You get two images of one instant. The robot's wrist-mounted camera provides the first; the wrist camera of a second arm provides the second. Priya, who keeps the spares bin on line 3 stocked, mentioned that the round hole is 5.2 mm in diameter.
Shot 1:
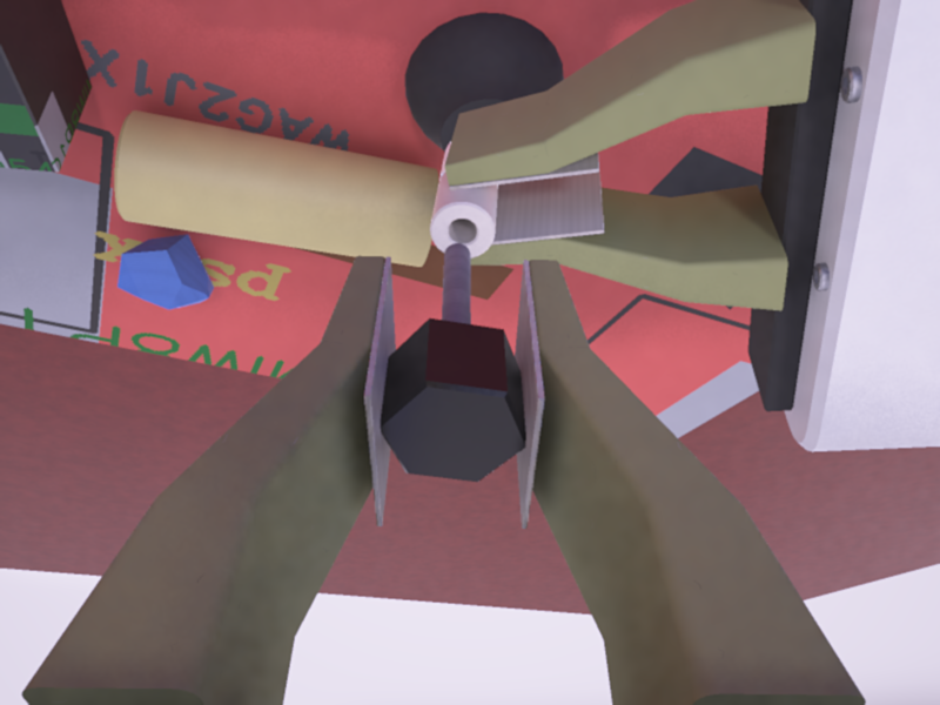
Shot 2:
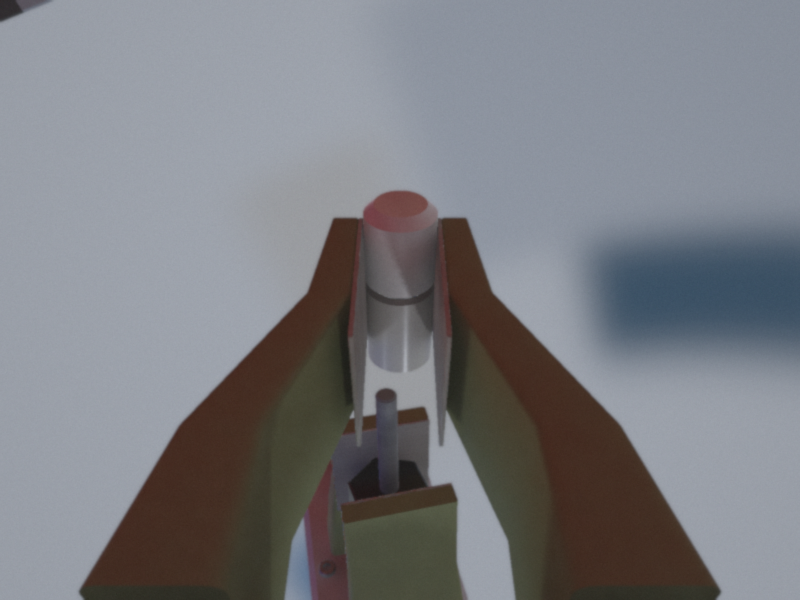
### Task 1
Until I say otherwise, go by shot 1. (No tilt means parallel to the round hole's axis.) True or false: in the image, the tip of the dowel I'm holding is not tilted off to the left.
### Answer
False
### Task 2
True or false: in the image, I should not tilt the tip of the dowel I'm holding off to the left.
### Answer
True
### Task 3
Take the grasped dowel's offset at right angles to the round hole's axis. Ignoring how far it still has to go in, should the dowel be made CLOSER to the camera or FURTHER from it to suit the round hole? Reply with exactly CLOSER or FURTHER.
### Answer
FURTHER
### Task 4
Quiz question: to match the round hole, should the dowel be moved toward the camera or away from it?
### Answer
Away from it
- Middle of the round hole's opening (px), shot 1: [462, 232]
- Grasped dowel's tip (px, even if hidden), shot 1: [457, 253]
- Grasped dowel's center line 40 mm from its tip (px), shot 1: [453, 435]
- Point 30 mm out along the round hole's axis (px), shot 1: [448, 339]
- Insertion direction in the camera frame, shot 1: [0.06, -0.65, 0.76]
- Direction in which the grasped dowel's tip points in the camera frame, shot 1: [0.00, -0.65, 0.76]
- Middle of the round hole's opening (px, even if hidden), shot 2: [399, 351]
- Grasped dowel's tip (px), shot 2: [386, 394]
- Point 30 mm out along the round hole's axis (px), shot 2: [398, 453]
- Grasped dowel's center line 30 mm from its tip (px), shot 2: [389, 492]
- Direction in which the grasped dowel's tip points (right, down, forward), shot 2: [-0.01, -0.82, -0.57]
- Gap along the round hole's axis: 10.9 mm
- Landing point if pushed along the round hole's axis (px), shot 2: [385, 353]
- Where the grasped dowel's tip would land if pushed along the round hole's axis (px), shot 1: [462, 219]
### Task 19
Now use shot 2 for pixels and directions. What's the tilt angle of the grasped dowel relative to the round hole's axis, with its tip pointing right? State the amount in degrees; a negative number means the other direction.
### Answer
-1.0
